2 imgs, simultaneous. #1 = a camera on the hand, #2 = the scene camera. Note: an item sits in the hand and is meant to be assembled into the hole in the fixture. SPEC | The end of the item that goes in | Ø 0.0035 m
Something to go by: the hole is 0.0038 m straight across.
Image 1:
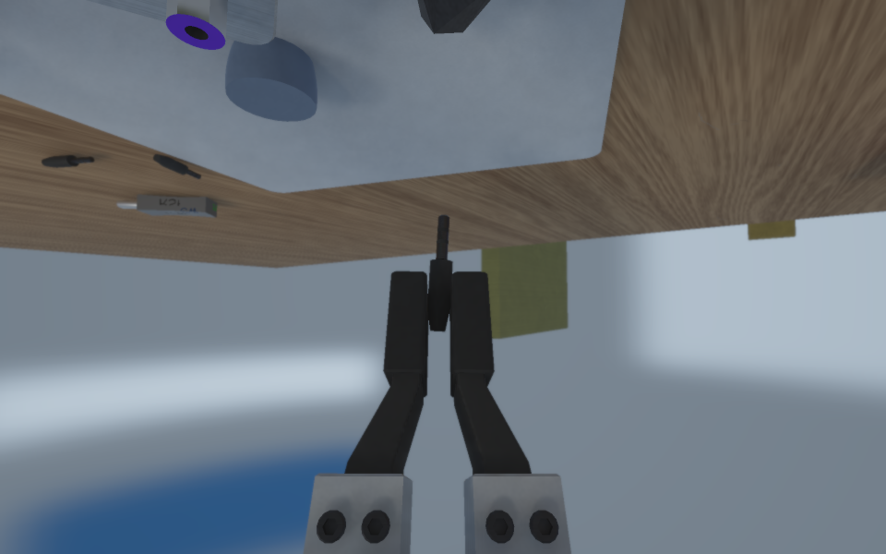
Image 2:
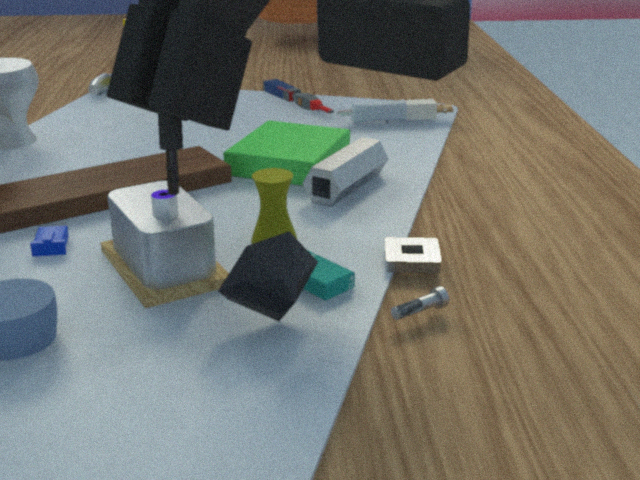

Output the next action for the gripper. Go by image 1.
Tilt the item's tail end 4 degrees right and 4 degrees away from the camera, pivoting on its tip. Move the item 57 mm left and 29 mm towards the camera. Then push it straight in.
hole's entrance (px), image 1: (196, 33)
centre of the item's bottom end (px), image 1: (444, 215)
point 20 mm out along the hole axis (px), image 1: (191, 134)
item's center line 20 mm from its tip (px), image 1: (440, 281)
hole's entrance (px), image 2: (163, 194)
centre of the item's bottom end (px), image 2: (173, 194)
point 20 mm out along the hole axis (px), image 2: (159, 142)
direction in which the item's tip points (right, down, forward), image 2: [-0.01, 0.95, 0.33]
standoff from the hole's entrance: 25 mm
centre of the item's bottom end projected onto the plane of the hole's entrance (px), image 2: (179, 271)
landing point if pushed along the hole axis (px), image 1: (444, 134)
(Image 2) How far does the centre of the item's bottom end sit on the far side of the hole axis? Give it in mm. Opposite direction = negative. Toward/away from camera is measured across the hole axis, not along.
-64
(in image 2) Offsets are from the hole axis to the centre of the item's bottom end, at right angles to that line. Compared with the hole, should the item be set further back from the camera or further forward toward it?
Further back
